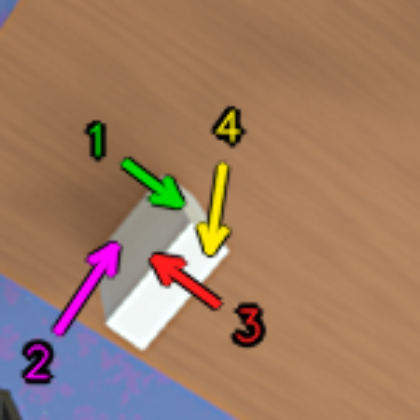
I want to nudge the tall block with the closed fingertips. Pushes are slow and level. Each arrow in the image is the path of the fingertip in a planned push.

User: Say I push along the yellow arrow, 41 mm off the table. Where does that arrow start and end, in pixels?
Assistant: From [222, 167] to [209, 250]

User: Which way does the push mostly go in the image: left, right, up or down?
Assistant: down

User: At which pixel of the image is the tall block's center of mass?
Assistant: [154, 254]

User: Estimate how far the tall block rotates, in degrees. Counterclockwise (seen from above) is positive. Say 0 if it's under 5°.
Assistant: -19
